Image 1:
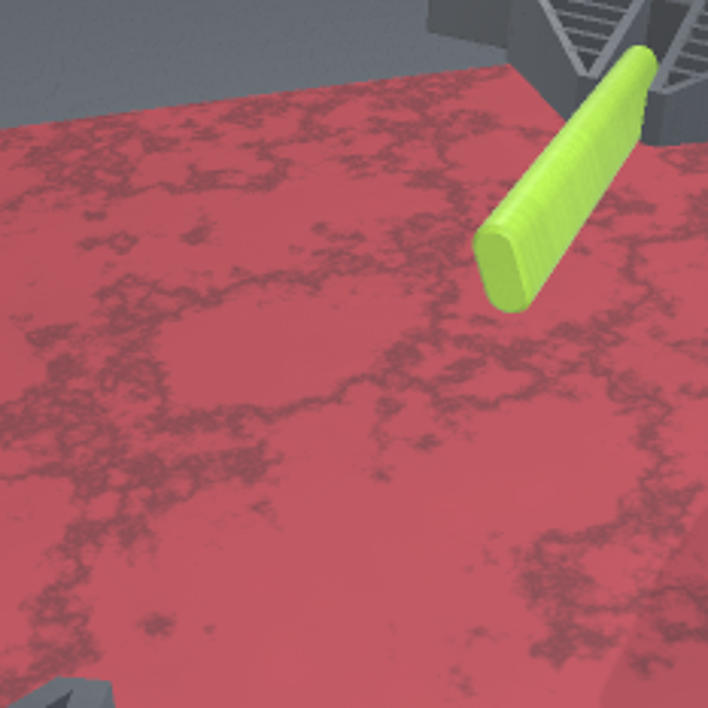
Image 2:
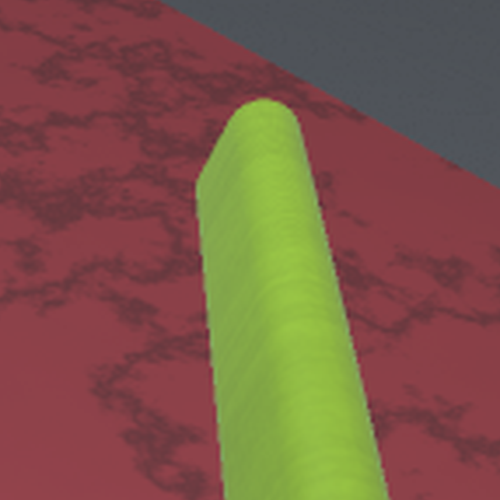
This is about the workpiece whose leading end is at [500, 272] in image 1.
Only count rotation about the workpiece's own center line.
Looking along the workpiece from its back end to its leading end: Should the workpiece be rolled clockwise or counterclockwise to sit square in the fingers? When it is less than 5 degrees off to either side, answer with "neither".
counterclockwise

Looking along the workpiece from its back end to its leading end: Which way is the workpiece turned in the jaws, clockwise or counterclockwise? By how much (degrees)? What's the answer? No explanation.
clockwise, 22 degrees

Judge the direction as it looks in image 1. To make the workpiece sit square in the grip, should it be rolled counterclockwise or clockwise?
clockwise

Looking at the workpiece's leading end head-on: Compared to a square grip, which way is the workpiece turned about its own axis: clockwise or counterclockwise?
counterclockwise
